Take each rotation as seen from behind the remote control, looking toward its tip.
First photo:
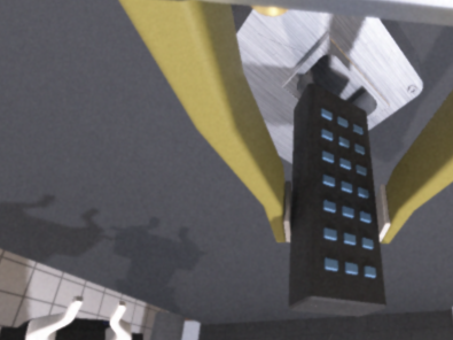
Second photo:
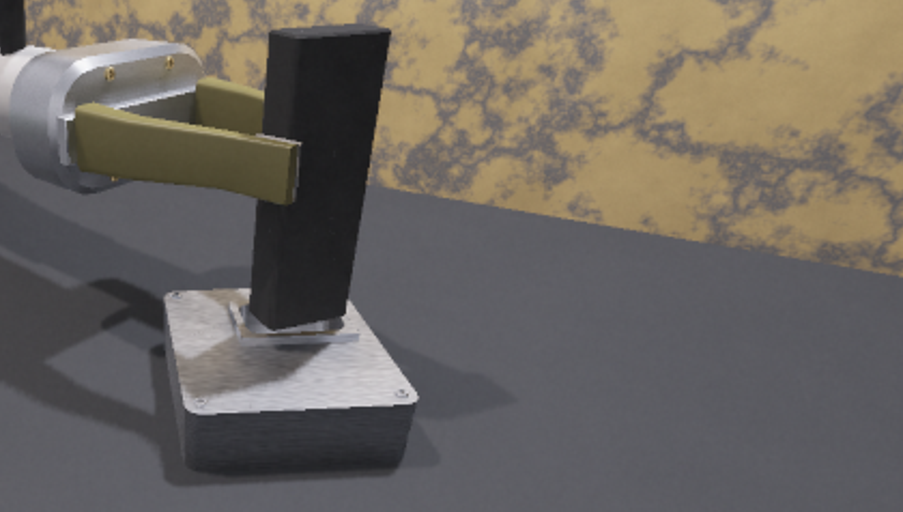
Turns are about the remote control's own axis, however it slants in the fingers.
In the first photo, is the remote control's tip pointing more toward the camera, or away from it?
Away

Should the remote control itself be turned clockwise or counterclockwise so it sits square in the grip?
Counterclockwise
